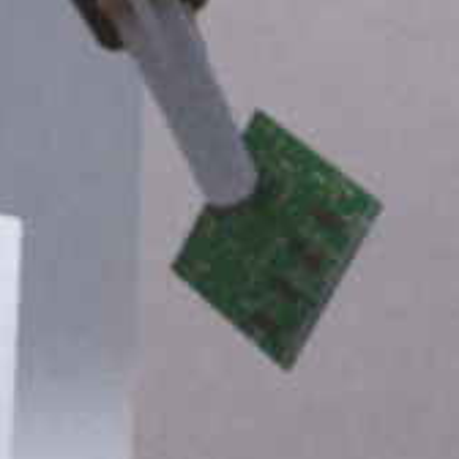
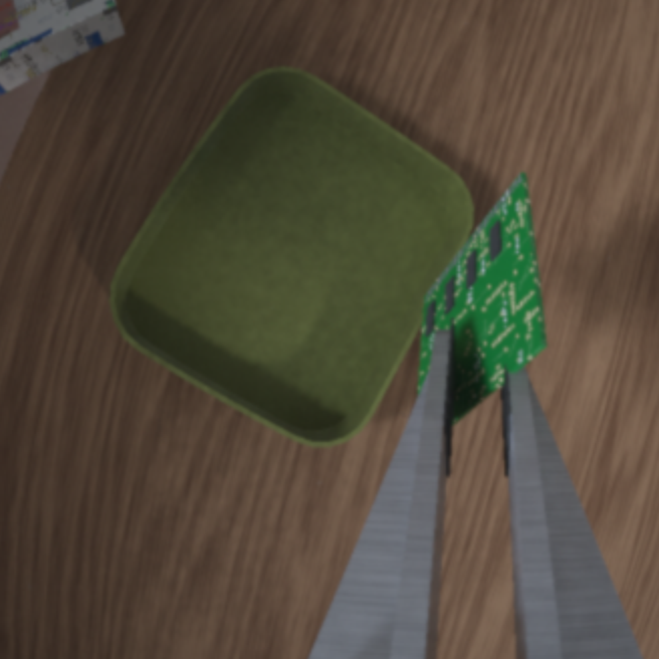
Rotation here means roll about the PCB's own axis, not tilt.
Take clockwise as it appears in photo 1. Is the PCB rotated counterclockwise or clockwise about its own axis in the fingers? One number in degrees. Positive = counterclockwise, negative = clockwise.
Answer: +30.5

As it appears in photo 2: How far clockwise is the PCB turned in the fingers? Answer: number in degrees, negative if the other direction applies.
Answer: +30.5

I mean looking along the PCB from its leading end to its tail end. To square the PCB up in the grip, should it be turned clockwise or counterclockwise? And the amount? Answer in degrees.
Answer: clockwise, 30.5 deg
